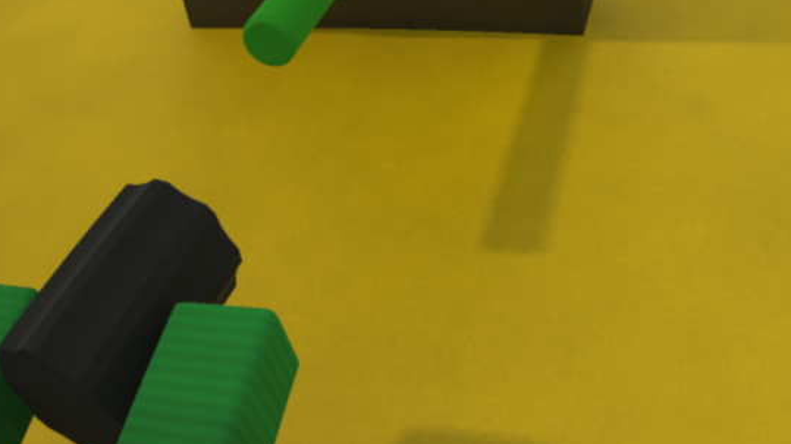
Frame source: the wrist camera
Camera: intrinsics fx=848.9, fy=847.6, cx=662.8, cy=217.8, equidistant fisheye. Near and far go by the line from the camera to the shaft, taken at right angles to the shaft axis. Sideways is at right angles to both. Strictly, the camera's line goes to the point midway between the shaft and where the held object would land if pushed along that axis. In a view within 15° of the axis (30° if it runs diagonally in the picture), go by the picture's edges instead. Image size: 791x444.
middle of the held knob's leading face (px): (180, 236)
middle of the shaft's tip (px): (266, 44)
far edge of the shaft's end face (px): (256, 59)
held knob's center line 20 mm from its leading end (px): (66, 399)
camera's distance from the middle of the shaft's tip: 10.4 cm
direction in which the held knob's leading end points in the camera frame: [0.15, -0.65, 0.75]
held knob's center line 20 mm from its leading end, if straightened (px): (87, 409)
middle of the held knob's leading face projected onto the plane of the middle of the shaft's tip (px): (292, 59)
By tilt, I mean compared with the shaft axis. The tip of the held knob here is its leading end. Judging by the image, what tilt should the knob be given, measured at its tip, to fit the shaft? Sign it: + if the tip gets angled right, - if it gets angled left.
-6°
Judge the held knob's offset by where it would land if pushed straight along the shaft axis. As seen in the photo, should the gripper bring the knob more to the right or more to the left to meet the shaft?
It should bring it more to the left.
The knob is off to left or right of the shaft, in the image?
Right
